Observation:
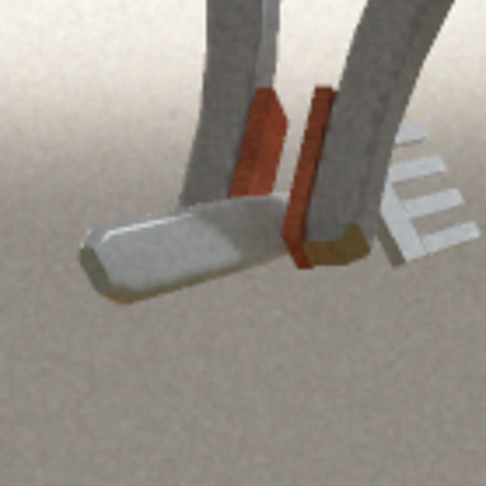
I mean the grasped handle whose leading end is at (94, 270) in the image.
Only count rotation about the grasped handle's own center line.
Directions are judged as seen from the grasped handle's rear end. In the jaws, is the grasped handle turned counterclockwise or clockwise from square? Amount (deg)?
Clockwise, 28°
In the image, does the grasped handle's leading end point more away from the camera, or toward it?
Toward
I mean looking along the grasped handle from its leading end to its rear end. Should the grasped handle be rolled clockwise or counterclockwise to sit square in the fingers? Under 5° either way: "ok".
Clockwise
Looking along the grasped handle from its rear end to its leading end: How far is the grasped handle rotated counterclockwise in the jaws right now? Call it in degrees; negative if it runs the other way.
-28
